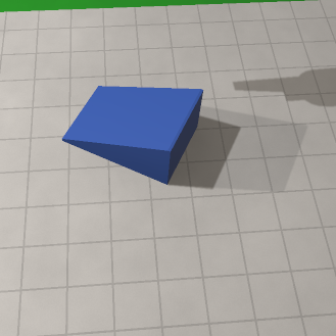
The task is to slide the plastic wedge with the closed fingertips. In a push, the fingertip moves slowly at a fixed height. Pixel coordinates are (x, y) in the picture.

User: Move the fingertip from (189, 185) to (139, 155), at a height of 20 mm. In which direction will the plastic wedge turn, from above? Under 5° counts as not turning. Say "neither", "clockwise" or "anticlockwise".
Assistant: clockwise
